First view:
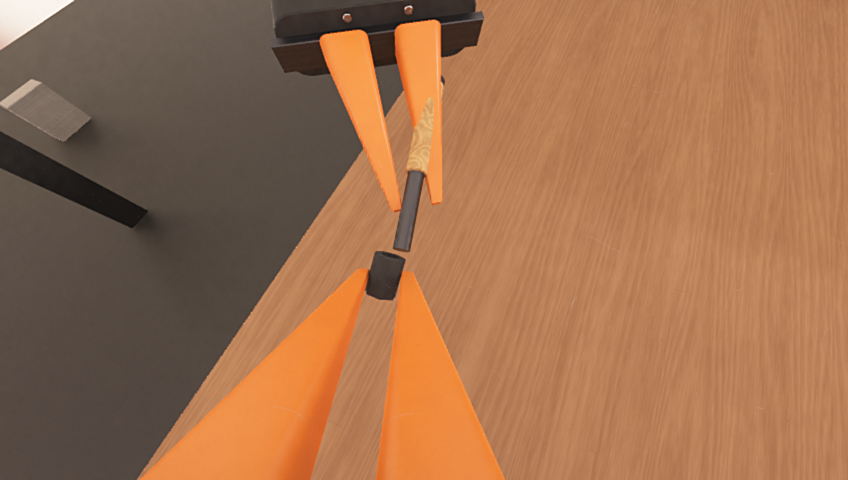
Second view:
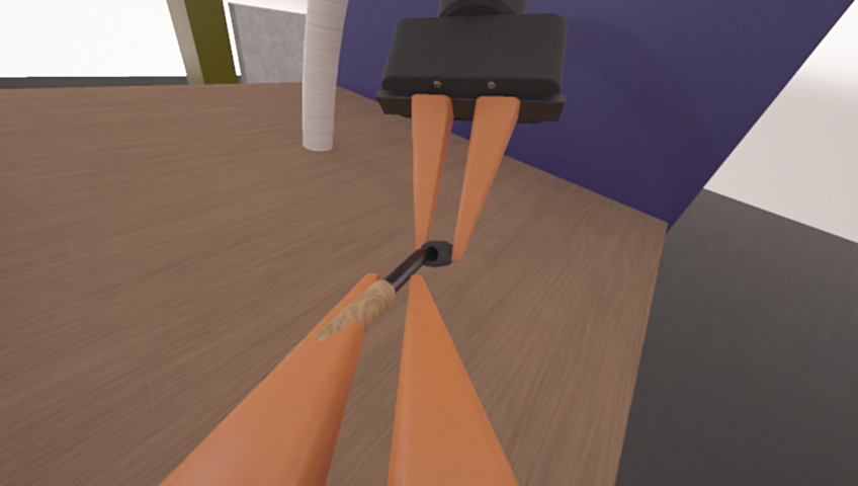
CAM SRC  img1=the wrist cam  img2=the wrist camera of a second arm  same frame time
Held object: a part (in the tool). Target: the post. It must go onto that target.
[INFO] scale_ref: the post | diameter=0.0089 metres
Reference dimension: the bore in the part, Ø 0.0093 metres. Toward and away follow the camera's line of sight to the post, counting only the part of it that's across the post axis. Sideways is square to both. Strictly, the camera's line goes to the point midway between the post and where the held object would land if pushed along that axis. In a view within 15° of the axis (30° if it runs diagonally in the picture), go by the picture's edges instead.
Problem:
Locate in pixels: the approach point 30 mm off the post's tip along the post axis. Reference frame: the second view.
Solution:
(438,238)
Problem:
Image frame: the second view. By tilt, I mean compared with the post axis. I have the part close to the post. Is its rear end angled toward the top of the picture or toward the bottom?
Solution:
Bottom
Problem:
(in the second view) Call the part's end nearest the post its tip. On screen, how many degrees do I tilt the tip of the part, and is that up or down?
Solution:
16°, down
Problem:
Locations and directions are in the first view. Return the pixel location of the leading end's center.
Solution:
(390,255)
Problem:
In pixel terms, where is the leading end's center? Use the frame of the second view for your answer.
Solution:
(431,254)
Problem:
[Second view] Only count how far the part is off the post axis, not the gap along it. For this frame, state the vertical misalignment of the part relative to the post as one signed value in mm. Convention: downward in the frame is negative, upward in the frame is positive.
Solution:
-3 mm
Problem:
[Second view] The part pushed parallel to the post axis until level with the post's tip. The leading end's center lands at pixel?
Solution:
(428,256)
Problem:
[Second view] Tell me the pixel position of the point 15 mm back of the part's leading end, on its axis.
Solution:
(441,253)
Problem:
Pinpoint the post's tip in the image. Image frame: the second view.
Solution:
(421,256)
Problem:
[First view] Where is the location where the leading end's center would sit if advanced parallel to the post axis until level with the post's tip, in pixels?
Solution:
(392,248)
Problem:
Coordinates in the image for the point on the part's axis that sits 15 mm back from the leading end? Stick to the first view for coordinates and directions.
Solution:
(382,283)
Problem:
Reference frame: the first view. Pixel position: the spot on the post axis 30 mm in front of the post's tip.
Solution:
(389,310)
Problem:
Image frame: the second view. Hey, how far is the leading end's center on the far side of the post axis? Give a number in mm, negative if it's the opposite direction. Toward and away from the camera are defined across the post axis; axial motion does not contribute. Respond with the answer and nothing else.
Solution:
-3
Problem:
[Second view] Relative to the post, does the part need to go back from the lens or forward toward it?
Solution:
Back from the lens, 3 mm.
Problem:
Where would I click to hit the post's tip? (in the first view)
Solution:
(401,250)
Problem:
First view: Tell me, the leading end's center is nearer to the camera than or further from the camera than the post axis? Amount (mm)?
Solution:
0 mm
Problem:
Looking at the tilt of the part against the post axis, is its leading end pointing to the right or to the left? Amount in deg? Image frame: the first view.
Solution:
4° right
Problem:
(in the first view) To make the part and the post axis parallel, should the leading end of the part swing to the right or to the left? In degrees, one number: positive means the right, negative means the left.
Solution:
-4
